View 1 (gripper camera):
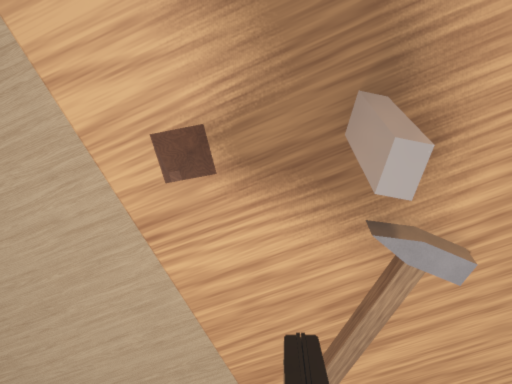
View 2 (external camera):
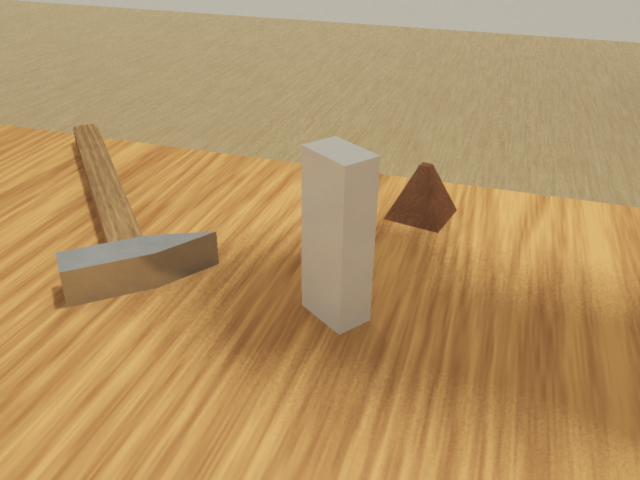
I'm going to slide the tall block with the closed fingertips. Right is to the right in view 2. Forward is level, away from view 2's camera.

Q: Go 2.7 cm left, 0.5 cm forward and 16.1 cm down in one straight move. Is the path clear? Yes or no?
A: Yes
